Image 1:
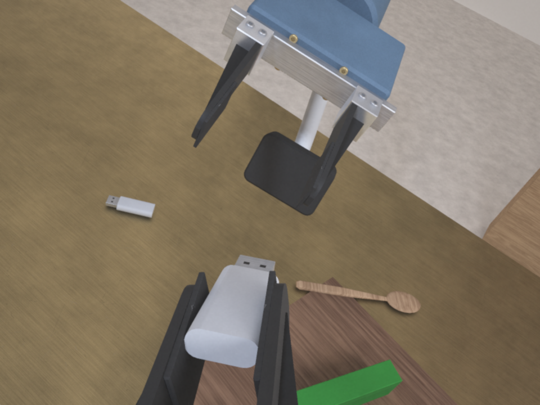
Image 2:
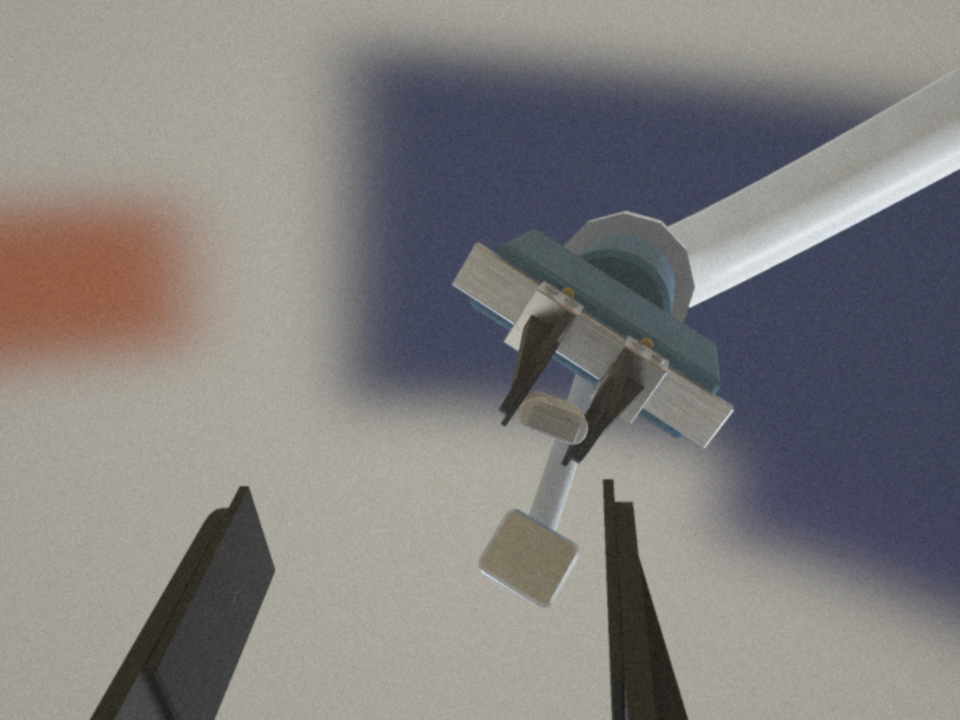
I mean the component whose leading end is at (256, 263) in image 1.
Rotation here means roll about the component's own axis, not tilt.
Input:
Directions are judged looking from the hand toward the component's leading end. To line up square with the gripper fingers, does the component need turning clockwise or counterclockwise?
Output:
counterclockwise
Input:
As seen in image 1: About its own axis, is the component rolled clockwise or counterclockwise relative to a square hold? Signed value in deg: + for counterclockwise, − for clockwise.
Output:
-13
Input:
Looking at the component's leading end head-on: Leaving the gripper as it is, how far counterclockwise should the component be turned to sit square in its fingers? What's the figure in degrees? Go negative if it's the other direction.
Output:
-13
